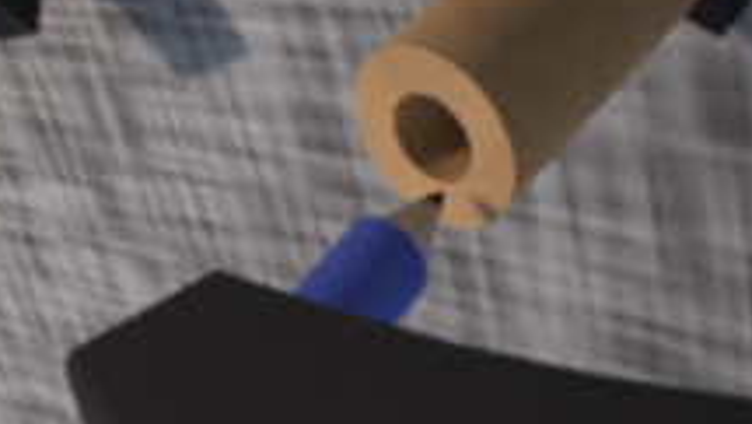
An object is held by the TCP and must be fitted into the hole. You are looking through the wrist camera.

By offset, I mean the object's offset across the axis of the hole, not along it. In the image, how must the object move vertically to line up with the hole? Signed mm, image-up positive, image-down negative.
+3.8 mm

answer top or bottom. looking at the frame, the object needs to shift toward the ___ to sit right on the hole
top

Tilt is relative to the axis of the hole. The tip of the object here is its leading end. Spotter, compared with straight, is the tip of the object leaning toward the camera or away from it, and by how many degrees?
Away from the camera, 5°
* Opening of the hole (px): [432, 138]
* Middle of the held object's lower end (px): [441, 194]
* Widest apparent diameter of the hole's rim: 102 px
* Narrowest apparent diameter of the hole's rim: 64 px
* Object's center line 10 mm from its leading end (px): [387, 258]
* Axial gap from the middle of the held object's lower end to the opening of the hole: 2.5 mm
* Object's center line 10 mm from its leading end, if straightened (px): [376, 256]
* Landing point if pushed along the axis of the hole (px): [456, 179]
